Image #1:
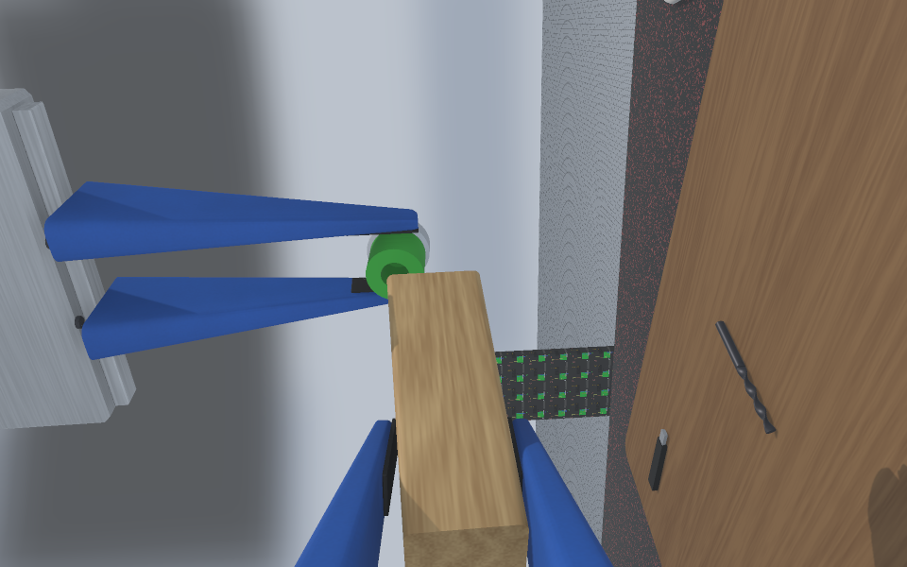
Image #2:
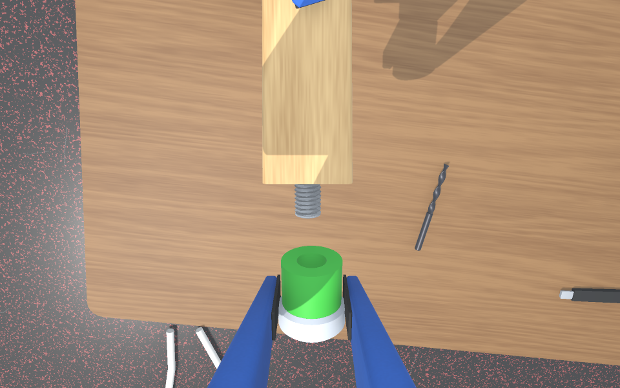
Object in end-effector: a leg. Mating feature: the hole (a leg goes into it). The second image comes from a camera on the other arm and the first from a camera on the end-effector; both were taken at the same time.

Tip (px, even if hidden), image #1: (431, 287)
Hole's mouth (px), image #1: (395, 275)
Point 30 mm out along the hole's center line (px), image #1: (388, 320)
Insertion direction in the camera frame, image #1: [-0.01, -0.51, 0.86]
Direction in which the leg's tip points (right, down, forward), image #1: [-0.10, -0.50, 0.86]
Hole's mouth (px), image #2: (311, 260)
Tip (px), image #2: (307, 214)
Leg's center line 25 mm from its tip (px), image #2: (307, 148)
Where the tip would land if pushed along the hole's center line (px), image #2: (308, 242)
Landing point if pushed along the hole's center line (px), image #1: (432, 271)
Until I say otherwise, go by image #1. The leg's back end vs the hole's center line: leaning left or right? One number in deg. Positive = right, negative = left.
+5
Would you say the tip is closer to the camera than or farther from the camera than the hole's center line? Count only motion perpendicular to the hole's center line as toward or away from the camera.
Closer
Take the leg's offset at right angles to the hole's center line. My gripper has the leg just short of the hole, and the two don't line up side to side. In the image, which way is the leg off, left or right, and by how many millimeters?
Right, 13.6 mm
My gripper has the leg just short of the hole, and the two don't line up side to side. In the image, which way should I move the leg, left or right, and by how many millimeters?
Left, 13.6 mm
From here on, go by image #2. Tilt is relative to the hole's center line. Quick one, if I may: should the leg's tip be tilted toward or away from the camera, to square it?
Away
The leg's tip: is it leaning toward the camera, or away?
toward
